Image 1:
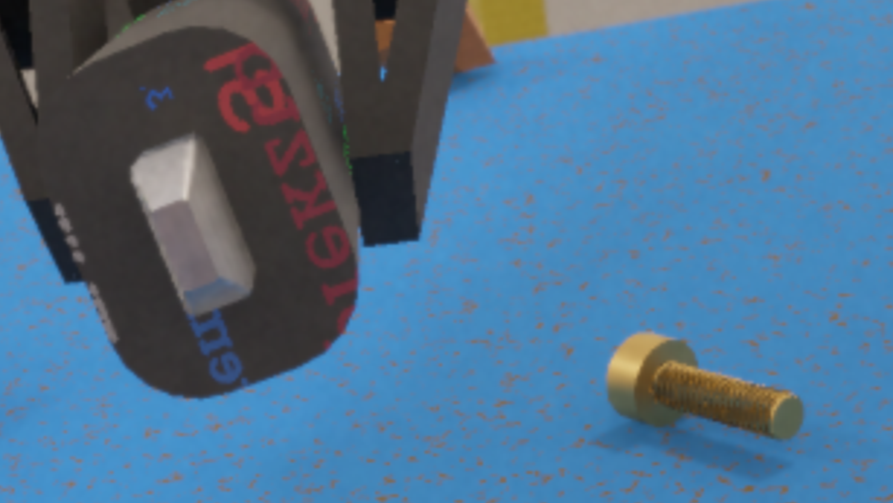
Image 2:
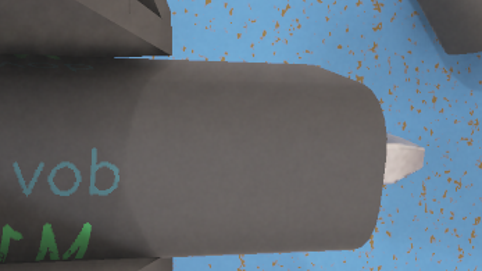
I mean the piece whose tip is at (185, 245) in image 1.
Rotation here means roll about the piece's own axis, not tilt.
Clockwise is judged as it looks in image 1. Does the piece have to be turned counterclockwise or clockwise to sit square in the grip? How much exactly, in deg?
clockwise, 14°
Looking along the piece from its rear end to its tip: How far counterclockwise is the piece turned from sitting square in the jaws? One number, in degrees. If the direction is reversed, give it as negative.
-14
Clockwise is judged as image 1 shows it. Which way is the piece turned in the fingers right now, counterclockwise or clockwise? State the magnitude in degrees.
counterclockwise, 14°
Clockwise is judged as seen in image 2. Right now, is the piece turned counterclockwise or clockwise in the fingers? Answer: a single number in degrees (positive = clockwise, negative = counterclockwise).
14
